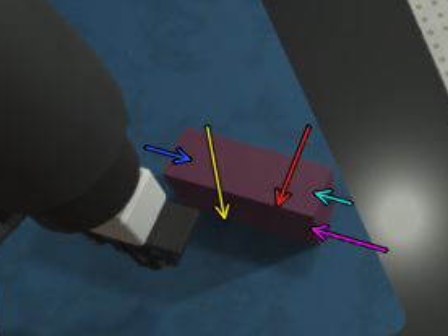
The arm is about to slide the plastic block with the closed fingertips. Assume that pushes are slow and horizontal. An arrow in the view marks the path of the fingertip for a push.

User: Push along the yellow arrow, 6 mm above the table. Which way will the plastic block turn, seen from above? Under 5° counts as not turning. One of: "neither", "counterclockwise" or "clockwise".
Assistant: counterclockwise

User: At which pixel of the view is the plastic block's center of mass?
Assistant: [253, 186]

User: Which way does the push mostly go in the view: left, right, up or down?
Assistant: down
